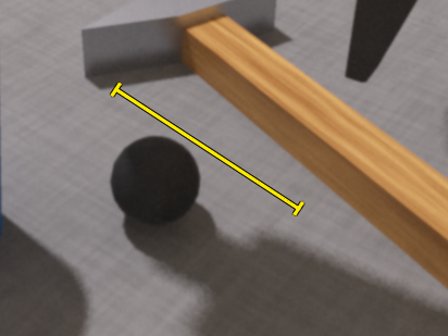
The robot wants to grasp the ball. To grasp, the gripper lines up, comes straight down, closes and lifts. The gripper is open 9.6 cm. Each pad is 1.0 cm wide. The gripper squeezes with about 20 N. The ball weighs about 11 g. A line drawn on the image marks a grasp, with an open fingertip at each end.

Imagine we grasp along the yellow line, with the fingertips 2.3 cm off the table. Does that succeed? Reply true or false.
false
